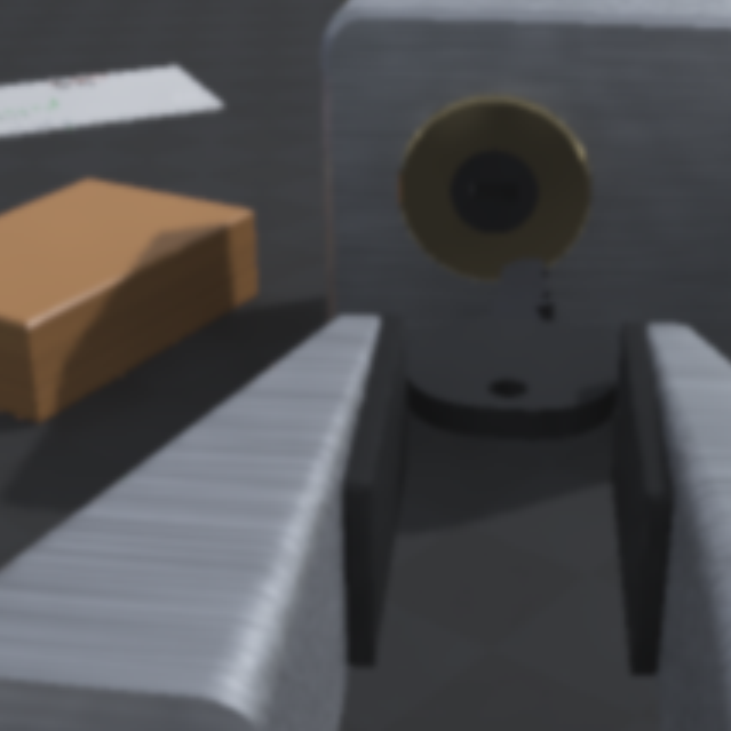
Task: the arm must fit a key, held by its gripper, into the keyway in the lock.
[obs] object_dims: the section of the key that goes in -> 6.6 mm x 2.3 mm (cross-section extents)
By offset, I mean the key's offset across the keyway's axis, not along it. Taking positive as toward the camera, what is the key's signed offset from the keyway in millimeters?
+2 mm
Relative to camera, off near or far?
Near
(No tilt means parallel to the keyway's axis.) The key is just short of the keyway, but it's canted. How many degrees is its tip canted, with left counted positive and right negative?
-2°
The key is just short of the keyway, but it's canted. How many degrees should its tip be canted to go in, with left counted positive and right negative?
+2°
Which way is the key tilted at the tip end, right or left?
Right
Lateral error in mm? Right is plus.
6 mm
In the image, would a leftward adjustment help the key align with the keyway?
Yes
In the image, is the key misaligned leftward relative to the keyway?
No
